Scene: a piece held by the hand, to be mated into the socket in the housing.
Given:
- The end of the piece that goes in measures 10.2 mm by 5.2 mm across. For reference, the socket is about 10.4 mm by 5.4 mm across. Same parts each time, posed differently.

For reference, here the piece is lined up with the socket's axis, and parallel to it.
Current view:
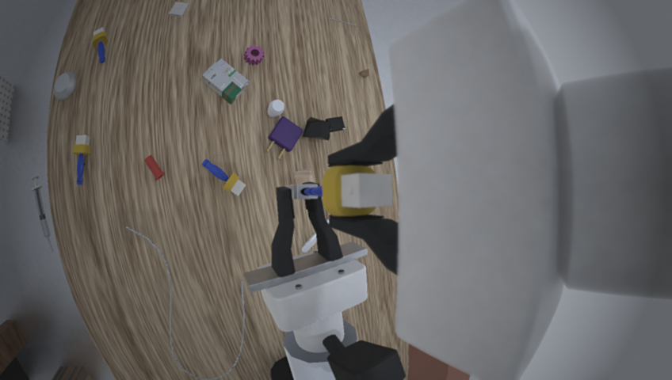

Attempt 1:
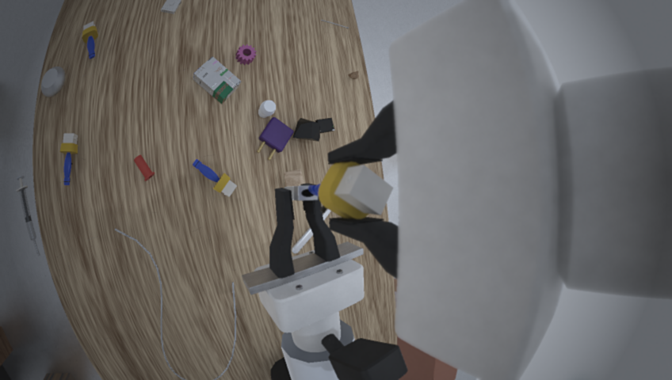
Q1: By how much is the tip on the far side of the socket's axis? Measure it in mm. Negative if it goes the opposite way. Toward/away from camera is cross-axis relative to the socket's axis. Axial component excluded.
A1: 1
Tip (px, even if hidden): (314, 190)
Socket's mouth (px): (308, 193)
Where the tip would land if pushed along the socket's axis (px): (309, 190)

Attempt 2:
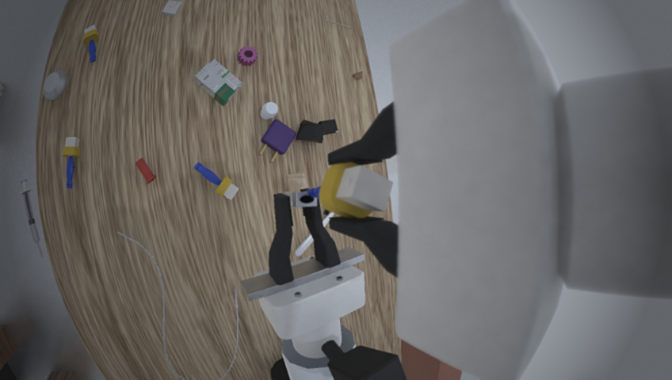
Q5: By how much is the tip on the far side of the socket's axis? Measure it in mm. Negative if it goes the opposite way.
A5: 3
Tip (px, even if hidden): (313, 193)
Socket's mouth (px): (307, 199)
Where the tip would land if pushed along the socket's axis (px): (311, 193)

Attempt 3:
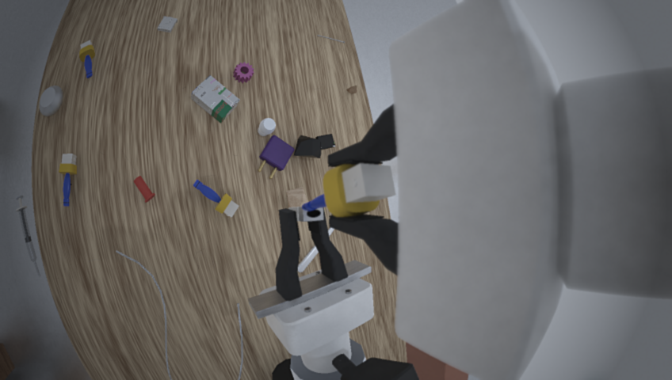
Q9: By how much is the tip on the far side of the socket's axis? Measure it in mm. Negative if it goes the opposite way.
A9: -5
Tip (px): (307, 207)
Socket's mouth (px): (313, 213)
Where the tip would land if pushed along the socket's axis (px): (307, 207)

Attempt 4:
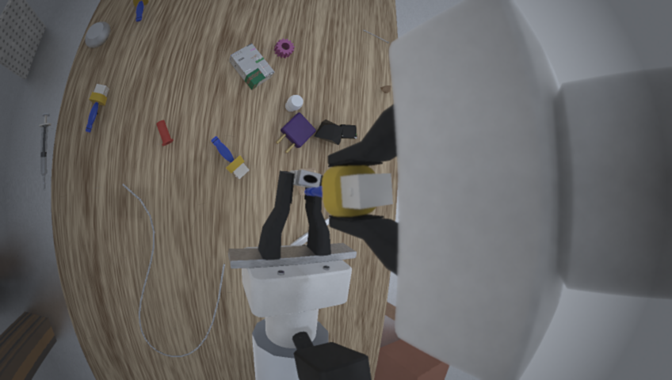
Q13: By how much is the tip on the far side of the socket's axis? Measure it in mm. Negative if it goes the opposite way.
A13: -1
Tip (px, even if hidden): (310, 191)
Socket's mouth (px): (310, 179)
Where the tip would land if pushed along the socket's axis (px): (307, 191)
